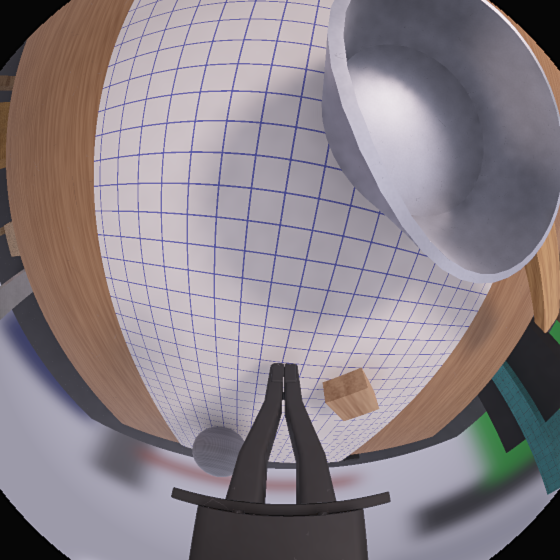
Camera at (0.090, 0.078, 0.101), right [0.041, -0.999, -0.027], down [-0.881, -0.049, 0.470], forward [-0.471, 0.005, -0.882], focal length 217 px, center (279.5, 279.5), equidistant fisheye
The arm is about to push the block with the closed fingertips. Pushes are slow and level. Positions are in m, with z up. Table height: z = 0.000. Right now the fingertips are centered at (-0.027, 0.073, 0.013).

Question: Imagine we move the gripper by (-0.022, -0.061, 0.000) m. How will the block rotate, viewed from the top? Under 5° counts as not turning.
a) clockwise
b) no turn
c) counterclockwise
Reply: a

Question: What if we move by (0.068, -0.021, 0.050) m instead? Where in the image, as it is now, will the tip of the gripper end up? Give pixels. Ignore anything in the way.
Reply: (365, 369)

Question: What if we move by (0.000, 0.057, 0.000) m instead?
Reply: (200, 366)
